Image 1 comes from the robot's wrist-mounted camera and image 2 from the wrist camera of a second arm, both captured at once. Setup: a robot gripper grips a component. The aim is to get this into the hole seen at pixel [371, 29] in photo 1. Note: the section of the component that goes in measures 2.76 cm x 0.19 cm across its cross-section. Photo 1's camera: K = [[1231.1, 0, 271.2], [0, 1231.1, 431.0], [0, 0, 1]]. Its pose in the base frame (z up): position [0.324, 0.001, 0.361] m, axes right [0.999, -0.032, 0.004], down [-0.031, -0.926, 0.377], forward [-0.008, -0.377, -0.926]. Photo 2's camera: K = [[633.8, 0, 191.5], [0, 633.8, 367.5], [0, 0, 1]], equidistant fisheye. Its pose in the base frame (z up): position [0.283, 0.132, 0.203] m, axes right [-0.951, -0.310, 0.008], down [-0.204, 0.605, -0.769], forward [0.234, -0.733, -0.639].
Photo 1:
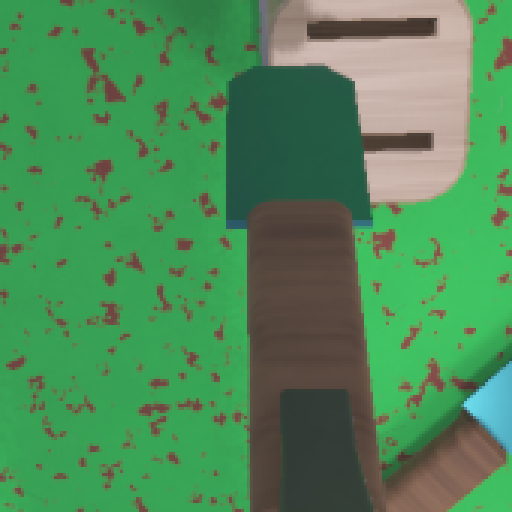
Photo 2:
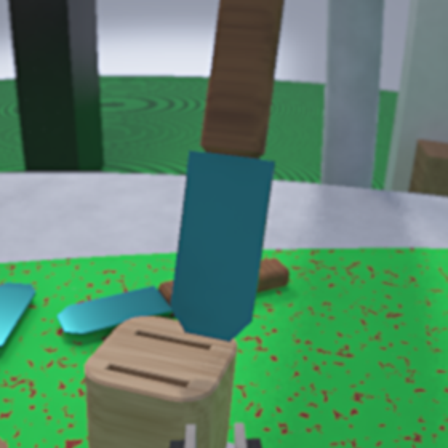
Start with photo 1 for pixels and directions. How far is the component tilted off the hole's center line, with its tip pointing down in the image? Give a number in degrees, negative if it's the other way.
-14.3
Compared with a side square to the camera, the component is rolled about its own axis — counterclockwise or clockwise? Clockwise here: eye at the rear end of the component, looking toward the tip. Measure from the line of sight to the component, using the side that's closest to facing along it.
clockwise
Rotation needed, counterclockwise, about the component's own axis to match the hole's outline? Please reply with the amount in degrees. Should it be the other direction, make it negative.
1.8
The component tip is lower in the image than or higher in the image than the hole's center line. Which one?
lower
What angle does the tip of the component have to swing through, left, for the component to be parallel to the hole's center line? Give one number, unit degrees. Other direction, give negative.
-0.7
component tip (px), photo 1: (289, 67)
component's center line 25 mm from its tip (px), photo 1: (293, 127)
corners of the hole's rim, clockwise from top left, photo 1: (307, 22), (436, 18), (435, 35), (308, 40)
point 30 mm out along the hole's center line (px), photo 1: (383, 61)
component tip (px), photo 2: (207, 337)
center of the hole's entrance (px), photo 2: (146, 374)
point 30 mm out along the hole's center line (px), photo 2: (148, 295)
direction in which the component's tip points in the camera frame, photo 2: [-0.12, 0.94, 0.31]
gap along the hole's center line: 17.0 mm
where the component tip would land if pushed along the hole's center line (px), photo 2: (204, 380)
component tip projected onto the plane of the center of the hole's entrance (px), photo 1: (288, 49)
